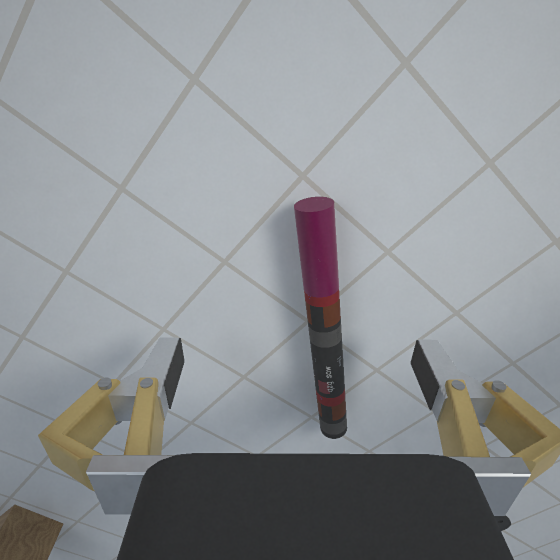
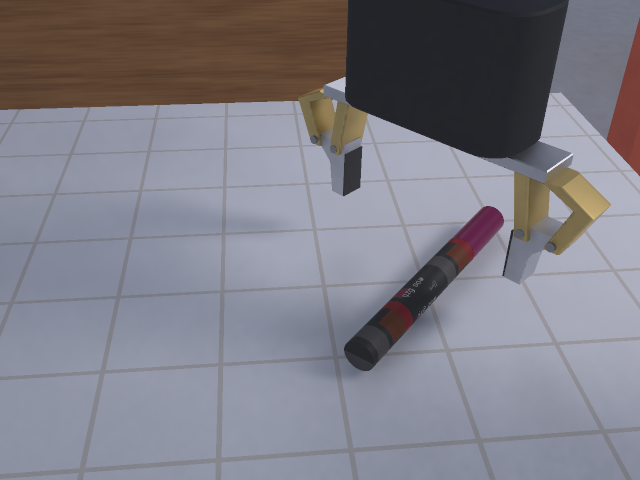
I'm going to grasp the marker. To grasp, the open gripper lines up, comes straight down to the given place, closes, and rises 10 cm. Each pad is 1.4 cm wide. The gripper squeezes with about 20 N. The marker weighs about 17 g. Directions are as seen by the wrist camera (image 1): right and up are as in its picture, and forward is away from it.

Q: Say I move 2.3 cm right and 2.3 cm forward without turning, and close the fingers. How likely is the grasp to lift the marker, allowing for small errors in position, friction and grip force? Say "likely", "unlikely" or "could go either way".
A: could go either way

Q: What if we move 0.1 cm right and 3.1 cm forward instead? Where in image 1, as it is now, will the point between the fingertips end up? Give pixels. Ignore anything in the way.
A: (297, 339)

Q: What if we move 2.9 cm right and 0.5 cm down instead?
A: (365, 361)

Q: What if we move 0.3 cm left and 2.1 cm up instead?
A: (292, 302)

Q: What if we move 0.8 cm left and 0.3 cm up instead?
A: (280, 342)

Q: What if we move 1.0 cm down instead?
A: (298, 372)
